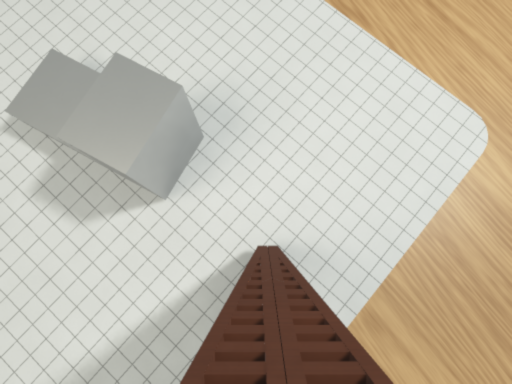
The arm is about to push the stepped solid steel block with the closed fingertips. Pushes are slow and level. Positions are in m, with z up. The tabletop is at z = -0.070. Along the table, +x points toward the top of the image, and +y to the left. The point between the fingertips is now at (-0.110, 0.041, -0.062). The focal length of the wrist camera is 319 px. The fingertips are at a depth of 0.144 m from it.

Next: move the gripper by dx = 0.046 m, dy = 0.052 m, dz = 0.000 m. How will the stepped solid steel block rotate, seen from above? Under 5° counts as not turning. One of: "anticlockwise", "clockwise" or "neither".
neither

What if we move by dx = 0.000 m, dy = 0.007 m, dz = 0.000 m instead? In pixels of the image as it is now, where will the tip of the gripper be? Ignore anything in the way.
(252, 257)

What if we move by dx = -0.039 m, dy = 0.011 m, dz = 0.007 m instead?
(241, 356)

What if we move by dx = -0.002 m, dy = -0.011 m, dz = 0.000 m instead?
(291, 263)
